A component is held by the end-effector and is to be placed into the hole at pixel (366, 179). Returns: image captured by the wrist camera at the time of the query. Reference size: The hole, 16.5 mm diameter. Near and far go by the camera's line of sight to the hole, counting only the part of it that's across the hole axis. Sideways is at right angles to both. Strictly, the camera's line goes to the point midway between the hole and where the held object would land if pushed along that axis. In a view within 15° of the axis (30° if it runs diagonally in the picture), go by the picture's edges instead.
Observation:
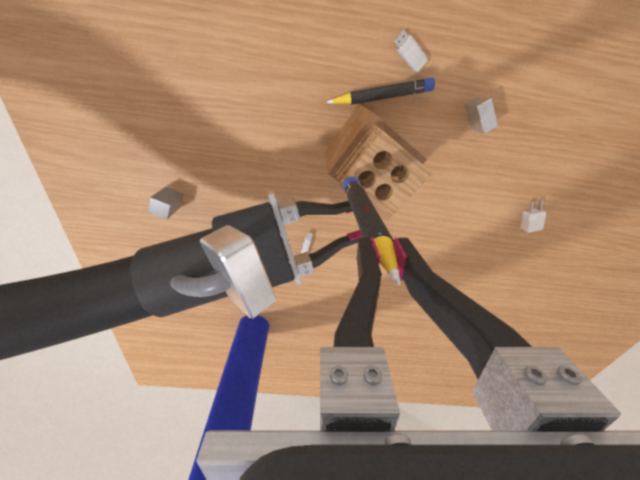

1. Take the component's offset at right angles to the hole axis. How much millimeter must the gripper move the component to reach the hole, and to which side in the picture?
13.7 mm to the right
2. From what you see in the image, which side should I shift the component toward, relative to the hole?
The right
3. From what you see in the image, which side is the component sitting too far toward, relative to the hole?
The left
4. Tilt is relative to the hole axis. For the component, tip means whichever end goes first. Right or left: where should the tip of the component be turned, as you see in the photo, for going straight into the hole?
right
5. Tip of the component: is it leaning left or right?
Left.
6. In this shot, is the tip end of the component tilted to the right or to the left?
It's tilted to the left.
